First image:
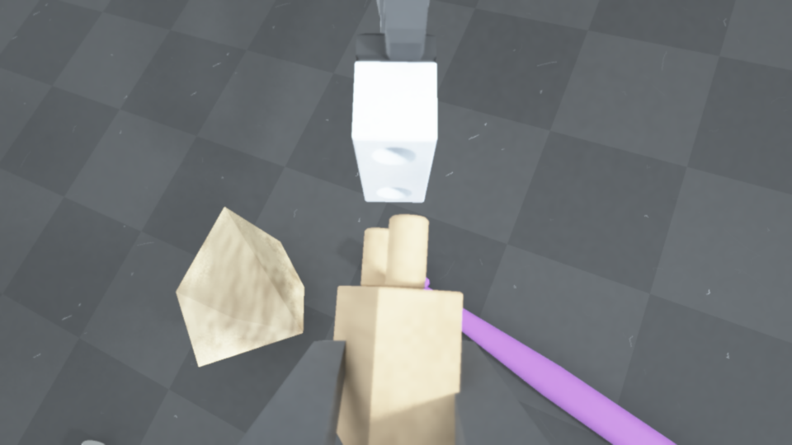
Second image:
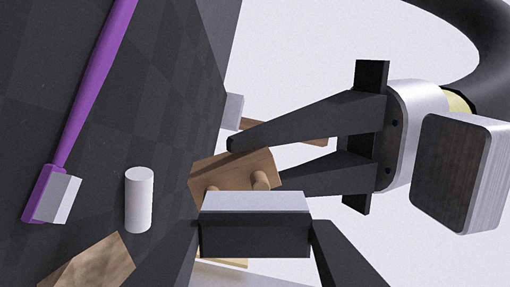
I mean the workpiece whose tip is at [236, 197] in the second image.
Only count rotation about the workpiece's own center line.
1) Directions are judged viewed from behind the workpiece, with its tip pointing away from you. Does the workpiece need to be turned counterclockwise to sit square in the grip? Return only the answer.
yes
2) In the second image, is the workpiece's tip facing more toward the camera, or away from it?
toward
